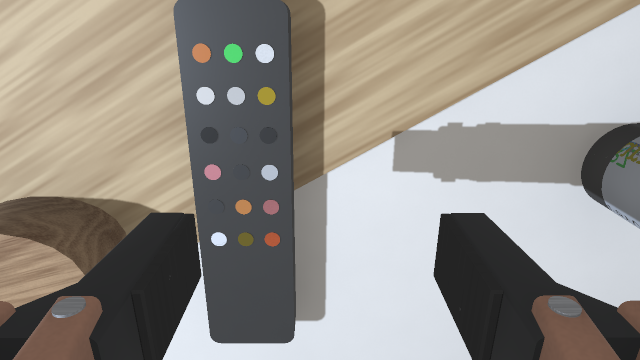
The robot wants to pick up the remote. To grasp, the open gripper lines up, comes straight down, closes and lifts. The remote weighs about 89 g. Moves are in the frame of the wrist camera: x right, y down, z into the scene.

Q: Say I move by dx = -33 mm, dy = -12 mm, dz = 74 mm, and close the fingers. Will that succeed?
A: Yes.

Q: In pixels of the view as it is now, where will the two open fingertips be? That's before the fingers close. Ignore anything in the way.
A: (174, 191) and (312, 191)

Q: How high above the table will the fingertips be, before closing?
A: 13 mm
